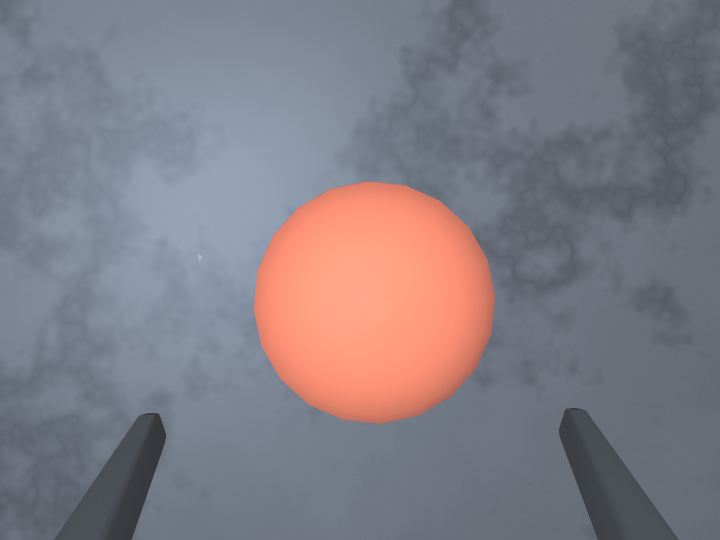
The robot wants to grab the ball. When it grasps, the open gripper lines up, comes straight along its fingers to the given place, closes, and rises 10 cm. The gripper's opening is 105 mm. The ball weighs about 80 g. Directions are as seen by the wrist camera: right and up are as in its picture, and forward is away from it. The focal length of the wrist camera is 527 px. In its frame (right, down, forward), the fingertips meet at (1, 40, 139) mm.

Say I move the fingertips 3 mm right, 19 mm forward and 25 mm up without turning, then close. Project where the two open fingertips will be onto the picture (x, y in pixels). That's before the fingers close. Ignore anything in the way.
(195, 321) and (545, 317)

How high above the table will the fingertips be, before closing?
16 mm

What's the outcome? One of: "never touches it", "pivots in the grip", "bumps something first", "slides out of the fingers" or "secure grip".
secure grip

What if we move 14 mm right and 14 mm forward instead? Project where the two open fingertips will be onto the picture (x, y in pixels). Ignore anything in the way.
(228, 410) and (589, 406)
